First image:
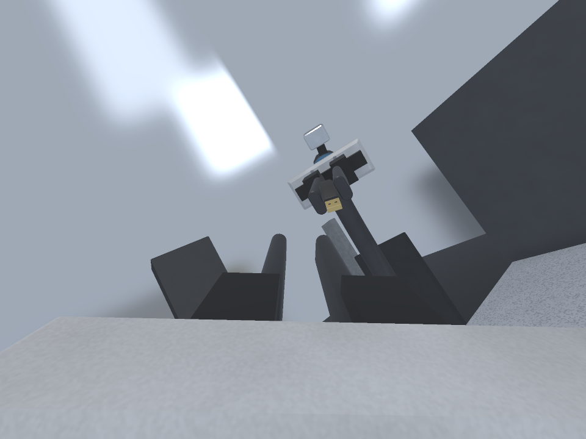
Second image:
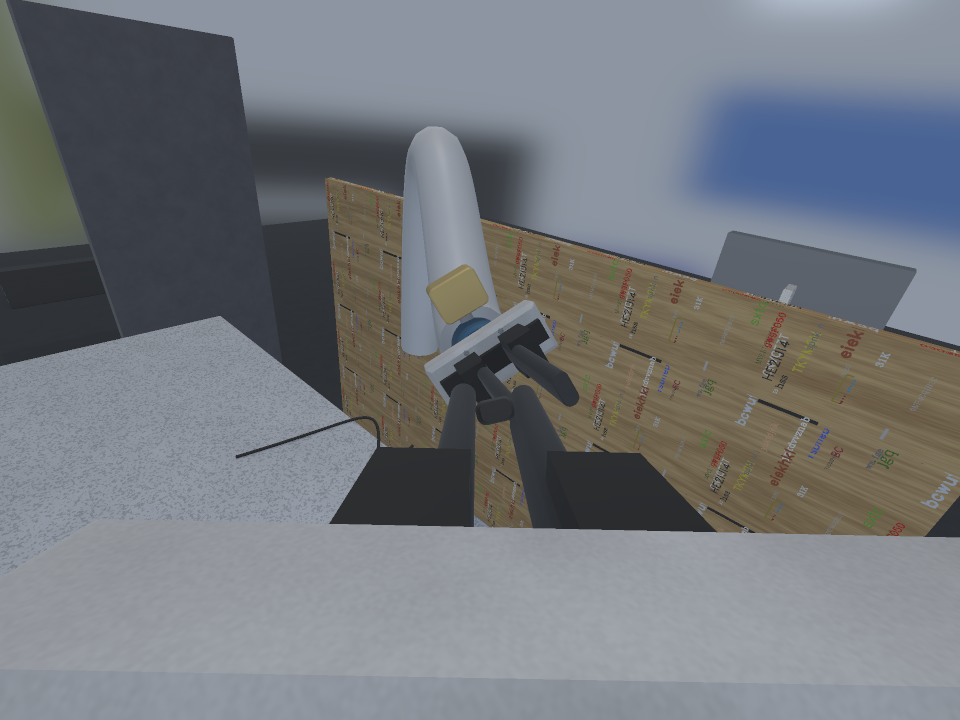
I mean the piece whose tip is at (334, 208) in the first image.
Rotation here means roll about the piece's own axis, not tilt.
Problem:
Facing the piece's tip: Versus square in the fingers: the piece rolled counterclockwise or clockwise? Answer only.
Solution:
clockwise

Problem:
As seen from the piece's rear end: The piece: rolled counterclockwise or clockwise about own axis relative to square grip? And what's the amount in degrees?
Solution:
14 degrees counterclockwise

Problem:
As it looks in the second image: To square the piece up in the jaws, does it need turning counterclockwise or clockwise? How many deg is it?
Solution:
14 degrees clockwise
